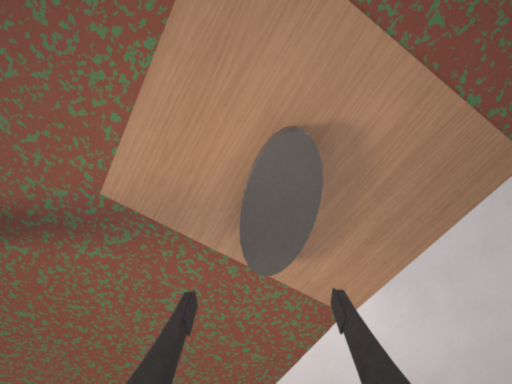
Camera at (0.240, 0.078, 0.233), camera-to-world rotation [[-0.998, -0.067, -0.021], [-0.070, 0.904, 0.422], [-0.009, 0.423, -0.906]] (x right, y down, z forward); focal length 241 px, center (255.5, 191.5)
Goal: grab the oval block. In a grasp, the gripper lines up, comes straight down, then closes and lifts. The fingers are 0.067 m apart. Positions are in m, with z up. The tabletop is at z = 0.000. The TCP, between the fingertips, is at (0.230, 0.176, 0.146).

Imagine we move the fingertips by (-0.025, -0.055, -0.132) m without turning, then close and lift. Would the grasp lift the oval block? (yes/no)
no

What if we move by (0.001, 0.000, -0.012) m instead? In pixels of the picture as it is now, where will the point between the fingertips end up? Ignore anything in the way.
(260, 278)

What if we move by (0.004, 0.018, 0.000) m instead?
(254, 320)

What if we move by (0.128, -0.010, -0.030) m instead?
(45, 230)

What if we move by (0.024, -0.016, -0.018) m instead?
(221, 245)

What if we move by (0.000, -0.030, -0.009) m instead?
(268, 237)

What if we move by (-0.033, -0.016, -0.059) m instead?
(311, 213)

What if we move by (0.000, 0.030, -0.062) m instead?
(258, 259)

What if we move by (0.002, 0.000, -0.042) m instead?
(258, 243)
